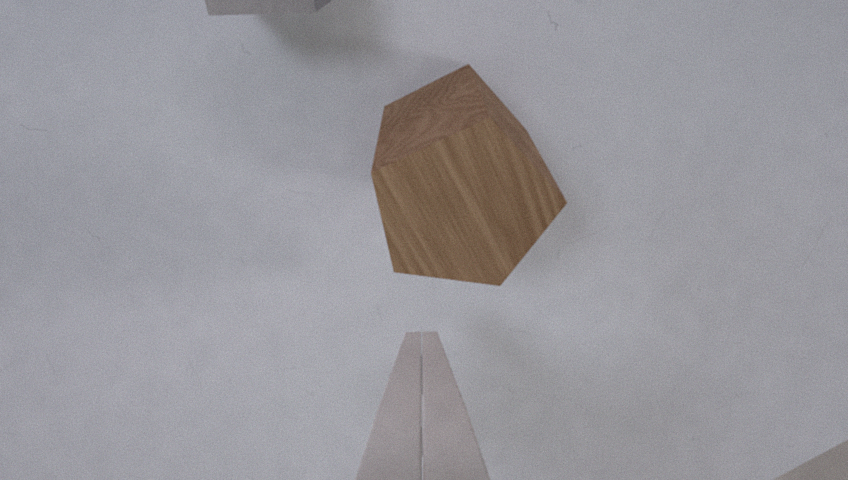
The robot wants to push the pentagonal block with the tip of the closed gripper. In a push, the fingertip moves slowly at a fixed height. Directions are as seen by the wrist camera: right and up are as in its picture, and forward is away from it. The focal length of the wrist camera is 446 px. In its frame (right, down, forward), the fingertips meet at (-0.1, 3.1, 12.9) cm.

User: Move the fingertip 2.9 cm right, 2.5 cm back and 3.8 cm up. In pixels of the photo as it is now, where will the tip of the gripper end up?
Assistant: (545, 211)

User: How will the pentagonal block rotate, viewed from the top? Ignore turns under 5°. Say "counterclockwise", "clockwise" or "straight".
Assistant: counterclockwise
